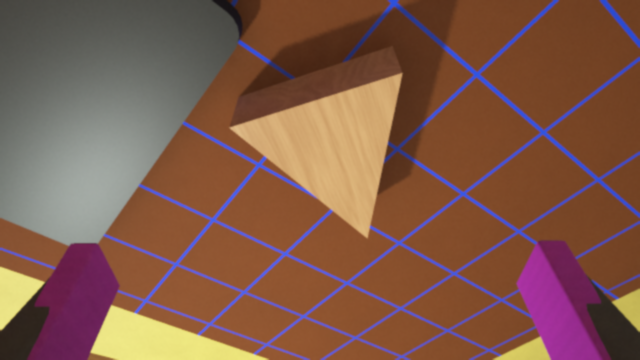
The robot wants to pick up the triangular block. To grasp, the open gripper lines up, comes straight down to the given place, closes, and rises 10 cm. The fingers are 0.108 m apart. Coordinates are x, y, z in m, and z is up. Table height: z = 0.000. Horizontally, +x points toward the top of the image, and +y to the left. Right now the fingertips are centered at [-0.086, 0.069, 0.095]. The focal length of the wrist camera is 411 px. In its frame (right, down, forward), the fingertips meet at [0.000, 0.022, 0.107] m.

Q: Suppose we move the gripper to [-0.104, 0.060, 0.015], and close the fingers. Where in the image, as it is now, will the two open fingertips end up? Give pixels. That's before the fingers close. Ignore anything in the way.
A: [215, 145] and [463, 144]

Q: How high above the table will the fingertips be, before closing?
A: 0.015 m

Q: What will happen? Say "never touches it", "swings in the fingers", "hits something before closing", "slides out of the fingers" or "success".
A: success

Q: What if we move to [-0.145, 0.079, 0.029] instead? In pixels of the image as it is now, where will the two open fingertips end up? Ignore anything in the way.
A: [184, 233] and [411, 232]

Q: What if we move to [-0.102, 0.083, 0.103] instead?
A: [66, 326] and [468, 323]

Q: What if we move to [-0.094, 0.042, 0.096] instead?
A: [220, 285] and [619, 283]

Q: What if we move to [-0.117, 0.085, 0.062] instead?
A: [129, 247] and [422, 245]

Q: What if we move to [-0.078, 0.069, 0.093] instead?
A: [103, 239] and [534, 236]

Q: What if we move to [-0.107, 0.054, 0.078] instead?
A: [198, 264] and [532, 262]

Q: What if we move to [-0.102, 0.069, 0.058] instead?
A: [165, 208] and [470, 207]
